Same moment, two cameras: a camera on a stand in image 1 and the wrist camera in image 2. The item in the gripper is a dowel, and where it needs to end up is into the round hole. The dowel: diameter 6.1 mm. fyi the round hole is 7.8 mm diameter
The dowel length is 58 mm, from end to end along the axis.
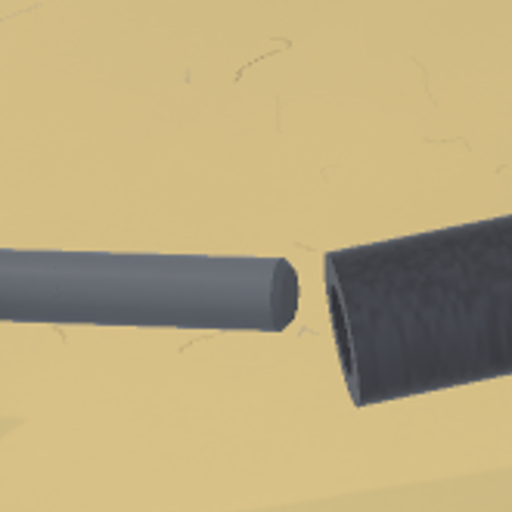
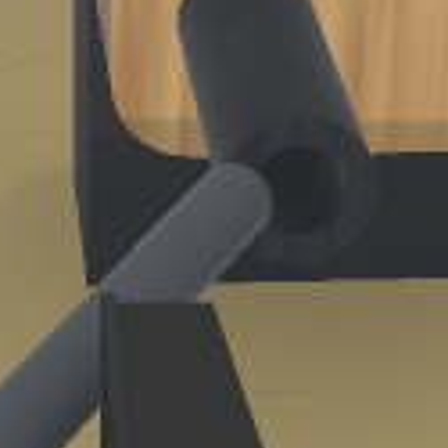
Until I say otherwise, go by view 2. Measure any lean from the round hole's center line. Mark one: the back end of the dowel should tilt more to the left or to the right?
right

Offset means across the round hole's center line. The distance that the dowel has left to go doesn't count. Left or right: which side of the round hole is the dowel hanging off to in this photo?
left

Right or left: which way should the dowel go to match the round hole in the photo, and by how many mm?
Right, 4.7 mm

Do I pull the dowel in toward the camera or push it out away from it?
Push it out away from the camera, 2.5 mm.

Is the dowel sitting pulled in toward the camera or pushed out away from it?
Pulled in toward the camera, 2.5 mm.
